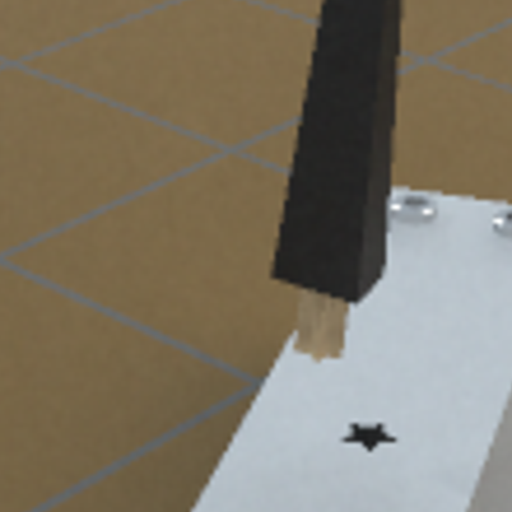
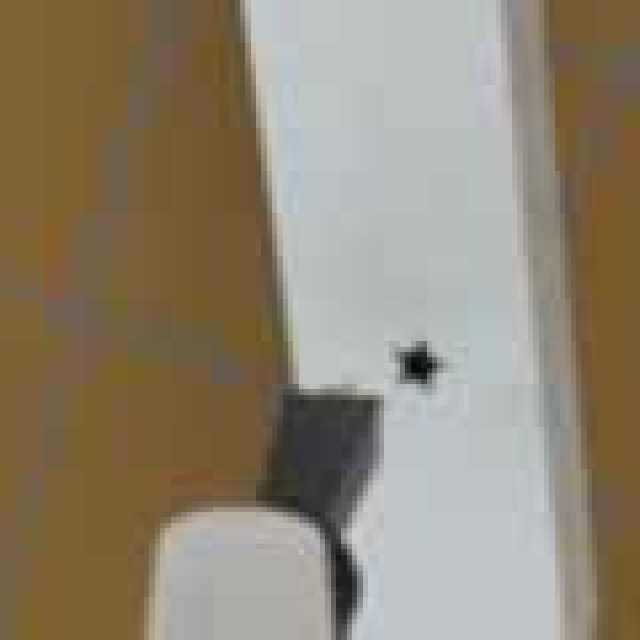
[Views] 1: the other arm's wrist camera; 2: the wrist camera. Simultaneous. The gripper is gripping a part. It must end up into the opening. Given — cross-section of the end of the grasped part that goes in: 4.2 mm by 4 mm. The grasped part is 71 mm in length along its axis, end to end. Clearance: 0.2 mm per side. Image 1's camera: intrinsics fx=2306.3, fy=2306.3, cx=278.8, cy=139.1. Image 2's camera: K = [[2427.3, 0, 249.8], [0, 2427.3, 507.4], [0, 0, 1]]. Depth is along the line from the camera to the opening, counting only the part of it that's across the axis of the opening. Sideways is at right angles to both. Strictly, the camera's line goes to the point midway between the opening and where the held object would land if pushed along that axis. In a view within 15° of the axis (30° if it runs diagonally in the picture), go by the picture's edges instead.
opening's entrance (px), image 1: [368, 435]
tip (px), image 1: [318, 350]
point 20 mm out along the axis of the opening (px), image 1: [377, 230]
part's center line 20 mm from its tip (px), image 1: [344, 142]
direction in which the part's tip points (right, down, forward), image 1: [-0.10, 0.89, 0.44]
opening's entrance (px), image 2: [418, 365]
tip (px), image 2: [345, 395]
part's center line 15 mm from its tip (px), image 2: [320, 462]
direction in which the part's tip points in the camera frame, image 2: [0.17, -0.40, 0.90]
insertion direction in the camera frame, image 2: [0.25, -0.40, 0.88]
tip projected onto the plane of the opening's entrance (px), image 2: [363, 364]
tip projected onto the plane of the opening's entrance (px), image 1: [316, 424]
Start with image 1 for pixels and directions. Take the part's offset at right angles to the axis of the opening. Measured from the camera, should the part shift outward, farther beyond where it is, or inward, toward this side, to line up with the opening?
Inward
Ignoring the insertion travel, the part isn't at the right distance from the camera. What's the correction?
Bring it closer to the camera.
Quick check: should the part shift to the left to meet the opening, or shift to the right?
It should shift to the right.
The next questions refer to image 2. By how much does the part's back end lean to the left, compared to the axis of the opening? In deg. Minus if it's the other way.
-4.1
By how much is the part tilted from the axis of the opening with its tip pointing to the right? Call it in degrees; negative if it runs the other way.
-4.1
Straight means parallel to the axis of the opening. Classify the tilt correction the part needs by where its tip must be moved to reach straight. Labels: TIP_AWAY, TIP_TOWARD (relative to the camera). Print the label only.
TIP_TOWARD
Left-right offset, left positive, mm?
4 mm
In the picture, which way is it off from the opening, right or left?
left
